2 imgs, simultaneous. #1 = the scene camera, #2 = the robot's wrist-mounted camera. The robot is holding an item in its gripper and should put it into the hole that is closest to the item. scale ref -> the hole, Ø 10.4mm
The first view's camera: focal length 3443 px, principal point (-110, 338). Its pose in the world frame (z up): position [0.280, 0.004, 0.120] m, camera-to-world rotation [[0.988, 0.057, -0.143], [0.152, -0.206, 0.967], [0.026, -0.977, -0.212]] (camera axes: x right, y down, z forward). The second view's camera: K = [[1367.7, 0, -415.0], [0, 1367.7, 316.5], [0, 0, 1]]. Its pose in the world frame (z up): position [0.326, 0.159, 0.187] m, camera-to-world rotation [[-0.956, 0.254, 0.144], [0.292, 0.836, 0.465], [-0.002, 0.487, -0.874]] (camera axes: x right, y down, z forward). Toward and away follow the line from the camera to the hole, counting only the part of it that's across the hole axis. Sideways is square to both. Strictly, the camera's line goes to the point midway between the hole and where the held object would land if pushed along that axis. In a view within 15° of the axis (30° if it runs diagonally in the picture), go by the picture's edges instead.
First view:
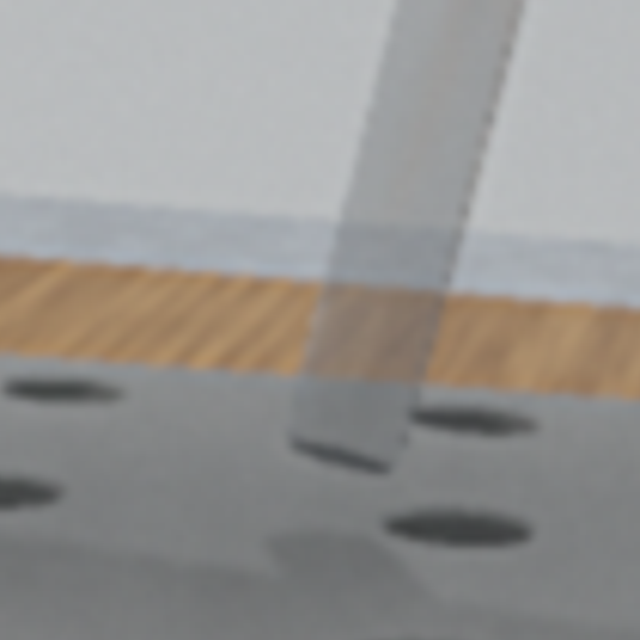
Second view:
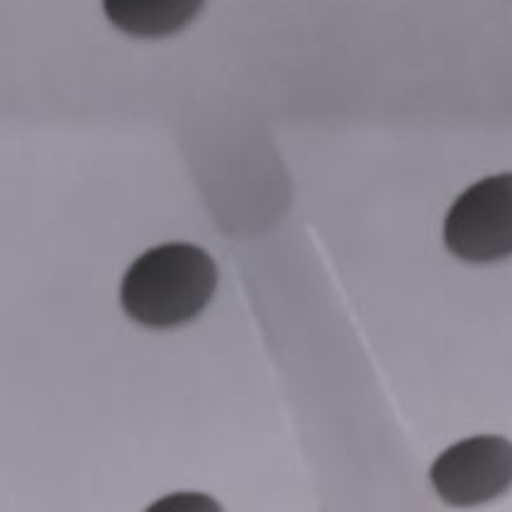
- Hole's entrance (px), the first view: (456, 526)
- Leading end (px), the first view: (340, 457)
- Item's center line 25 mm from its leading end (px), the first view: (433, 104)
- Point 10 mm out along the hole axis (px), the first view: (465, 387)
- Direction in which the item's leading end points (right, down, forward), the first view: [-0.23, 0.96, 0.16]
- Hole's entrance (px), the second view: (170, 287)
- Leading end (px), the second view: (271, 245)
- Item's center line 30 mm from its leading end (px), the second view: (351, 440)
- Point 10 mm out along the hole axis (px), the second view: (207, 333)
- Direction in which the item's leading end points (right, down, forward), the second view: [0.17, -0.59, 0.79]
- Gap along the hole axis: 6 mm
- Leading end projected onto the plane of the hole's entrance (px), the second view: (246, 220)
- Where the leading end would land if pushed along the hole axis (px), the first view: (335, 539)
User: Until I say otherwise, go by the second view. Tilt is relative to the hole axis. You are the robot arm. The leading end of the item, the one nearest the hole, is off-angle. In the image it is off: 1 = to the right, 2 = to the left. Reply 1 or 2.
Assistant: 1
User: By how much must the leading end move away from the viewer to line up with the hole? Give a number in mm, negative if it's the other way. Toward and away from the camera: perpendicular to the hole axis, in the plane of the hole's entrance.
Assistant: +1
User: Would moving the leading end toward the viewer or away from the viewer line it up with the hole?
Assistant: Away
